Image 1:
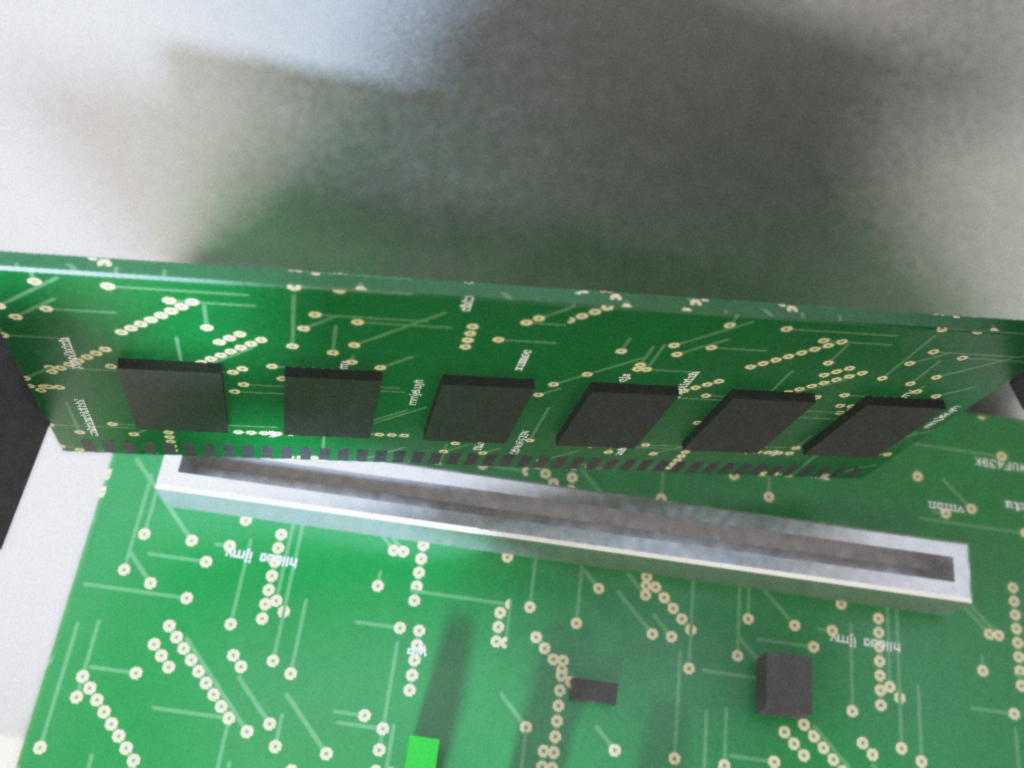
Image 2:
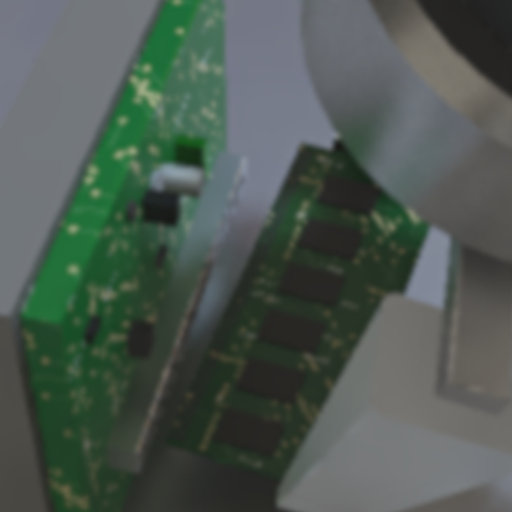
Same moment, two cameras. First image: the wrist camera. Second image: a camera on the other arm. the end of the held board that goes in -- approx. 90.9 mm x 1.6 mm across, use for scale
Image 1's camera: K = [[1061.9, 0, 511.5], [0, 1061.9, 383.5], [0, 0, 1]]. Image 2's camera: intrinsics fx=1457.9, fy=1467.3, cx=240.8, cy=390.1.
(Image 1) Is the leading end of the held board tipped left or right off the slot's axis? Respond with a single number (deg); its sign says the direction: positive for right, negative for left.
-7
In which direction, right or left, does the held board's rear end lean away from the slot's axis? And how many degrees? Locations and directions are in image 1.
7° right
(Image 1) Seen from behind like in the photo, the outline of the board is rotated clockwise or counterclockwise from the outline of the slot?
counterclockwise
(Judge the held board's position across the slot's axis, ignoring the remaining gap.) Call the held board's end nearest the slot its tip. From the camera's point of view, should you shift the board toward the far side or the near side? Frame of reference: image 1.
The near side
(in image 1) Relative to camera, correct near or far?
Near
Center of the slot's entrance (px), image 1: [569, 515]
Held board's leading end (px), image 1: [490, 460]
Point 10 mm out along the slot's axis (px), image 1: [580, 486]
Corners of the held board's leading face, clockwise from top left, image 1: [87, 438], [840, 466], [842, 478], [86, 453]
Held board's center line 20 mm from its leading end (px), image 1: [527, 389]
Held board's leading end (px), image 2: [237, 284]
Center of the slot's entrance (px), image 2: [197, 301]
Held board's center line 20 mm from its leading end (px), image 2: [316, 305]
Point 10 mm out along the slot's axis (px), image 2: [238, 309]
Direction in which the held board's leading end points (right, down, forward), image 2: [-0.93, -0.27, 0.24]
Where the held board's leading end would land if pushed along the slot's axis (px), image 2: [208, 279]
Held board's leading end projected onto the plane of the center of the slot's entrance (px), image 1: [487, 481]
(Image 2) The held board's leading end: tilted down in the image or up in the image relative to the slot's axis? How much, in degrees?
5° up
